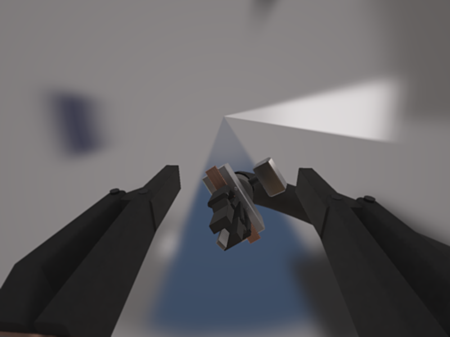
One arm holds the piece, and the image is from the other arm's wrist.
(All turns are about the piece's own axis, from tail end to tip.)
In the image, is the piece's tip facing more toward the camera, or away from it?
toward
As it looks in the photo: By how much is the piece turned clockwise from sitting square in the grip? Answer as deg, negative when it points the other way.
-14
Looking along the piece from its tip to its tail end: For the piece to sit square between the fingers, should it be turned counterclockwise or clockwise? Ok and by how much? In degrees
14° clockwise
